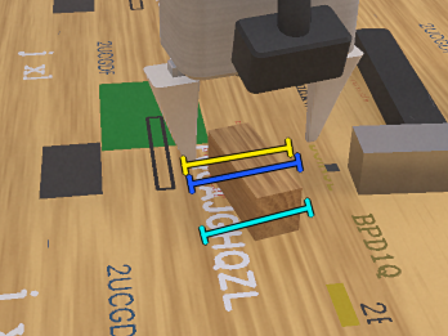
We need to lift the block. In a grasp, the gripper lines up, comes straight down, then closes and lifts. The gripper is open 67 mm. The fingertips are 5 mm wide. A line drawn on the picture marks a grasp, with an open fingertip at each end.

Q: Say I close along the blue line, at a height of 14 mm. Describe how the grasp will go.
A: It's held firmly, and lifts cleanly.
